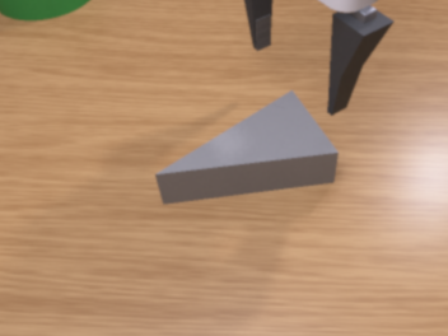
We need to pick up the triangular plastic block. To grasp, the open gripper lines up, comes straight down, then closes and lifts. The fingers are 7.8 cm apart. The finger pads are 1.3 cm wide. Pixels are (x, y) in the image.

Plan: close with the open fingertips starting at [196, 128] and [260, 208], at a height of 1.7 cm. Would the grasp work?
Yes.
